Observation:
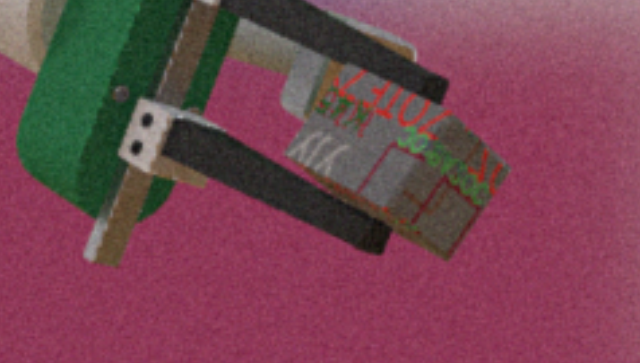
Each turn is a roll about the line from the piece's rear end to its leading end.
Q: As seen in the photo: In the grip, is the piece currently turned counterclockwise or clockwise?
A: clockwise
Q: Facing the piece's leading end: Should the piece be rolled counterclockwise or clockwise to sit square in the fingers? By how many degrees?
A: 18° counterclockwise
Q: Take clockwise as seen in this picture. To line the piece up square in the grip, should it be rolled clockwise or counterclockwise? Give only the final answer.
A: counterclockwise
